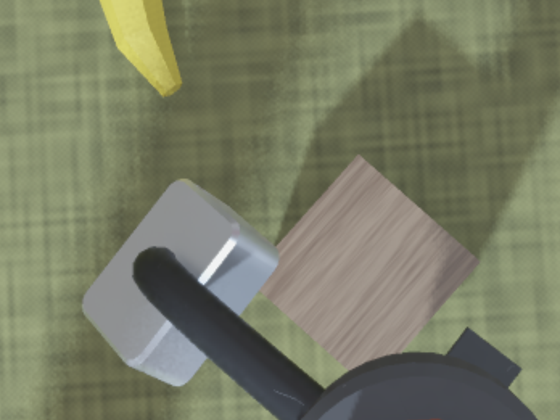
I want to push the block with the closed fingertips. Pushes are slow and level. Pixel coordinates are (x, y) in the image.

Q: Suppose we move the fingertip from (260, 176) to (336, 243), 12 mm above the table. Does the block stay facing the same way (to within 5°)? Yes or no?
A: Yes
